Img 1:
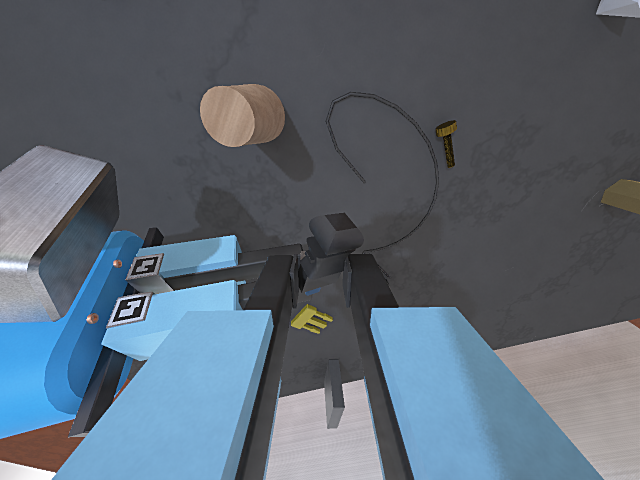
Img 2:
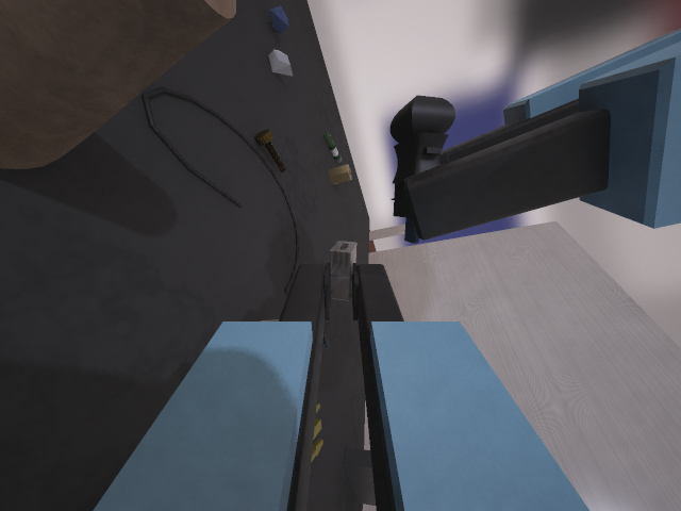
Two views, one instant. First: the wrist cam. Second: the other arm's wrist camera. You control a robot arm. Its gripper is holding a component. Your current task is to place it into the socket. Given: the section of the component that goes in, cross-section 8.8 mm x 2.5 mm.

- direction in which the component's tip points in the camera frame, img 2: [0.00, 0.97, 0.25]
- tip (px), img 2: (411, 241)
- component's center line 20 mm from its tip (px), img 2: (415, 190)
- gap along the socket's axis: 4.7 mm
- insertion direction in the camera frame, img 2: [-0.02, 0.92, 0.39]
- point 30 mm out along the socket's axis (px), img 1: (317, 222)
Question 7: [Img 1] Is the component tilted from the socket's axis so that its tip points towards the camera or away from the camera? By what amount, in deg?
4° towards
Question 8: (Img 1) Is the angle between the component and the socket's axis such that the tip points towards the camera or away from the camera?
towards
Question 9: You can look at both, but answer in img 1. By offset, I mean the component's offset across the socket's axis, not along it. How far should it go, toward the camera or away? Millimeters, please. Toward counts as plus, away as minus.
-28.1 mm
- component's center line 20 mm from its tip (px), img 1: (321, 269)
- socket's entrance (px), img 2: (344, 246)
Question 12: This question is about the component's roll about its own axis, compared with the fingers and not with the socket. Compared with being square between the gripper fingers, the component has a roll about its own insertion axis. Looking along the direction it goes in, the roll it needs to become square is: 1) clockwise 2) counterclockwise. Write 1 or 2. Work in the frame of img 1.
1
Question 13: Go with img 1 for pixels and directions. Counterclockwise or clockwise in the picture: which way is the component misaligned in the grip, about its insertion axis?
counterclockwise
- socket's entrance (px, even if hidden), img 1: (312, 256)
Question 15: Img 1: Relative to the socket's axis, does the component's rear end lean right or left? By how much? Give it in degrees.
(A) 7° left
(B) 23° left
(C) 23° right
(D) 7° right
D
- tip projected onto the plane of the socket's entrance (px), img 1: (311, 296)
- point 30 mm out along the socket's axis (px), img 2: (345, 173)
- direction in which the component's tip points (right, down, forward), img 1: [-0.25, 0.68, 0.69]
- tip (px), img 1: (312, 291)
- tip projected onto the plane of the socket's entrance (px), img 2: (409, 252)
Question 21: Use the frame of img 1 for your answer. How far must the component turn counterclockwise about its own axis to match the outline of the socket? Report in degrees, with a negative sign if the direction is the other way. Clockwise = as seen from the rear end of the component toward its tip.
-26
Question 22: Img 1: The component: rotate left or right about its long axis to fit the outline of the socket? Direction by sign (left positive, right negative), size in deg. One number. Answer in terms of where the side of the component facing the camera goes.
+26
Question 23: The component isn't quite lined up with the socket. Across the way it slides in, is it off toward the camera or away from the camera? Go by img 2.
toward
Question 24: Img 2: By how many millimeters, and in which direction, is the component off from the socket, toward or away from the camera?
2.2 mm toward the camera
